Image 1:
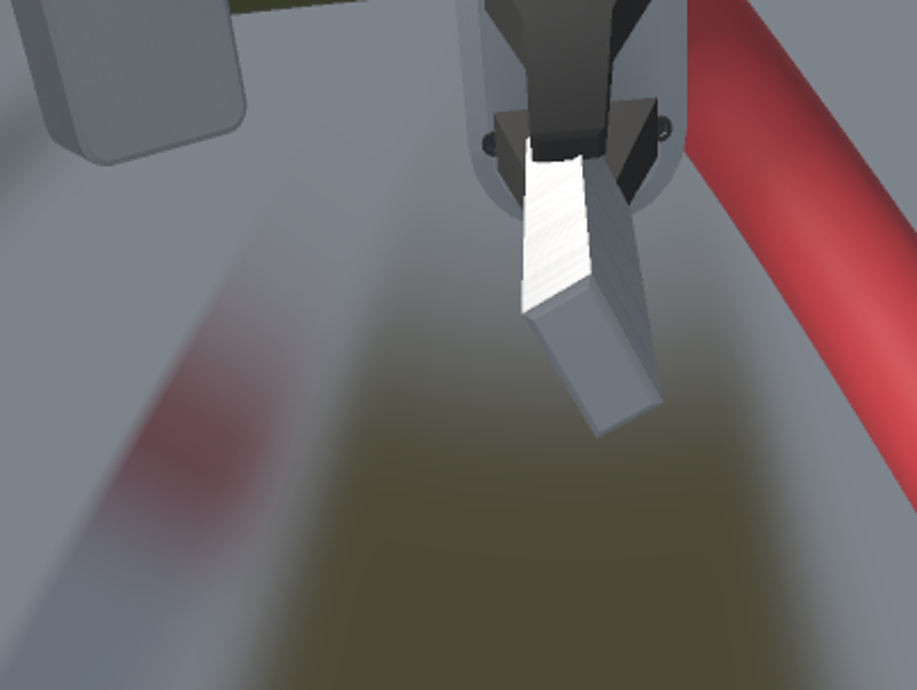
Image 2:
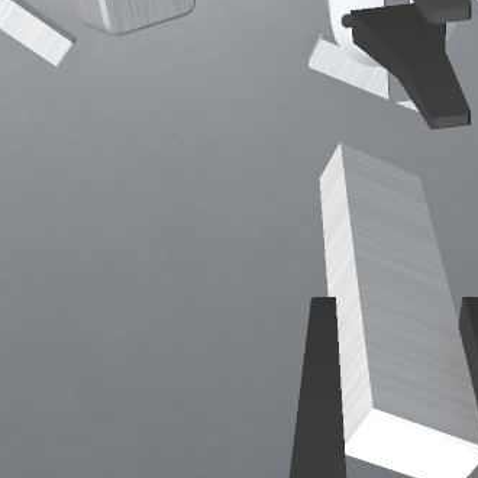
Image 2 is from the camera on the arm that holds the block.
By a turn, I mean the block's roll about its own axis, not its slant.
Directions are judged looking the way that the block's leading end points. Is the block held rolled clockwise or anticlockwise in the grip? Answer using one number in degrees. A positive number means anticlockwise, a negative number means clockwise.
-26

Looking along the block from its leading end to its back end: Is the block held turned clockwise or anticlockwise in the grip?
anticlockwise

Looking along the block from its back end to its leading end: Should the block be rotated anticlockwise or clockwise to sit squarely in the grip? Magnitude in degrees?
anticlockwise, 26°
